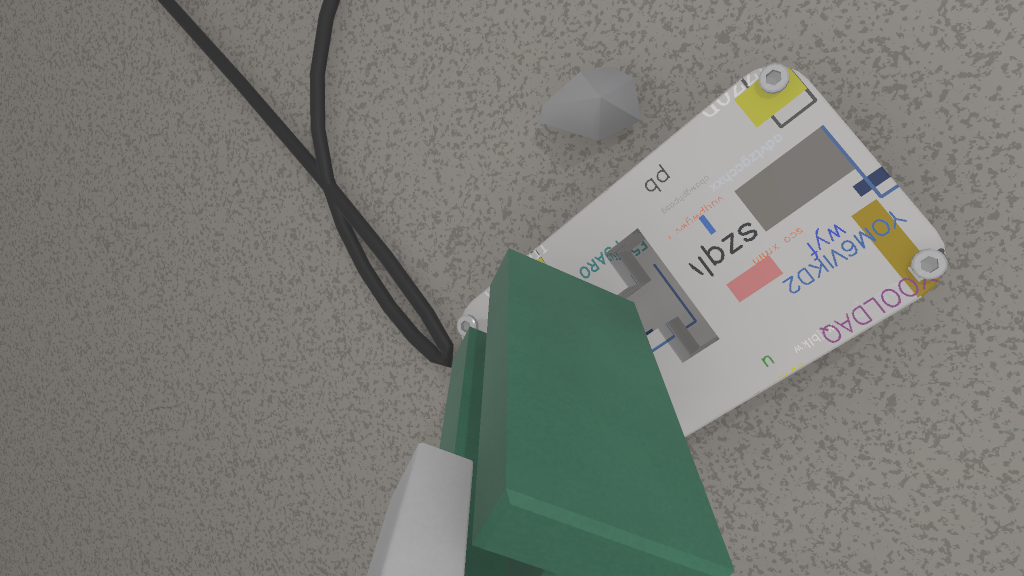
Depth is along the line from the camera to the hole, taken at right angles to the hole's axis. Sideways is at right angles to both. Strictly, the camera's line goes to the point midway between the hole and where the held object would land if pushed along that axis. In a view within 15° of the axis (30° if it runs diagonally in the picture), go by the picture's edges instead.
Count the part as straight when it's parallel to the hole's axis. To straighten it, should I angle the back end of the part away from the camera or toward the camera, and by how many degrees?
Away from the camera, 15 degrees

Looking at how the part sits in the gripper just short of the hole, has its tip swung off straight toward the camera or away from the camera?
Its tip has swung 15° away from the camera.

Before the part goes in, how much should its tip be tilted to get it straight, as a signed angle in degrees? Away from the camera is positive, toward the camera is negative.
-15°

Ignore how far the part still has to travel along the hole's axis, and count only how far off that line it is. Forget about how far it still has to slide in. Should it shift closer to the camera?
Yes

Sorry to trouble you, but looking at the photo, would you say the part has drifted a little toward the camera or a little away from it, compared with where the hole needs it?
away

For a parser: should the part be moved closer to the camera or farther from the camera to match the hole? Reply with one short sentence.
It should be moved closer to the camera.

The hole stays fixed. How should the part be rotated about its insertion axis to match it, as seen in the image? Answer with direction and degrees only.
clockwise 23 degrees

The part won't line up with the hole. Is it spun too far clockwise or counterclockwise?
It's spun 23° too far counterclockwise.

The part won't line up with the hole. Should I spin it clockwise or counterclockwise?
Spin it 23° clockwise.

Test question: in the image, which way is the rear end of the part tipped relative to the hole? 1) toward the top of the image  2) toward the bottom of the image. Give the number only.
2

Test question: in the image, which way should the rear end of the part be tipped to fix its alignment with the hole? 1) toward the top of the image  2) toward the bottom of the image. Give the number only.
1
